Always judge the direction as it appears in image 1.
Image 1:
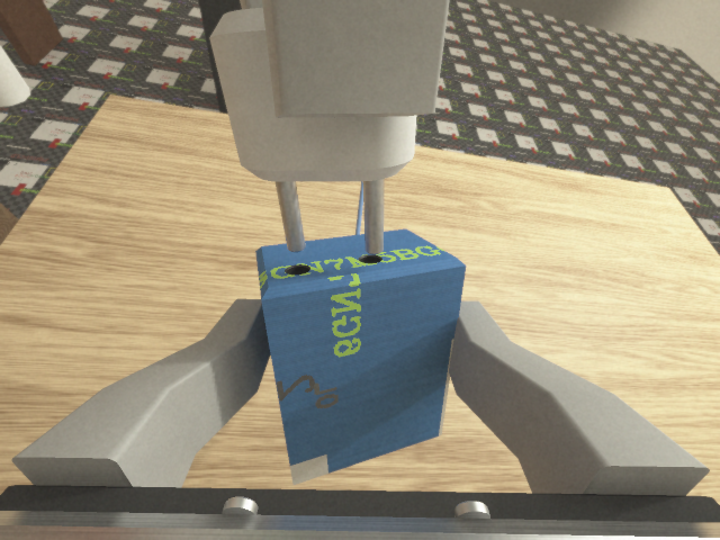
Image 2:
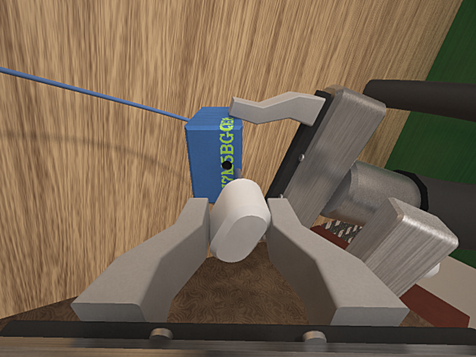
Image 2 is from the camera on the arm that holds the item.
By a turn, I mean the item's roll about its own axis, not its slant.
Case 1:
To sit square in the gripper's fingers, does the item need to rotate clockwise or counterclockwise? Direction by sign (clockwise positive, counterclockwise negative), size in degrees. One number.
-27
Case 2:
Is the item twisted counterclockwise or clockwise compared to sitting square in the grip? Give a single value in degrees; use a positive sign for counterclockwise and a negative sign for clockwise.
-27
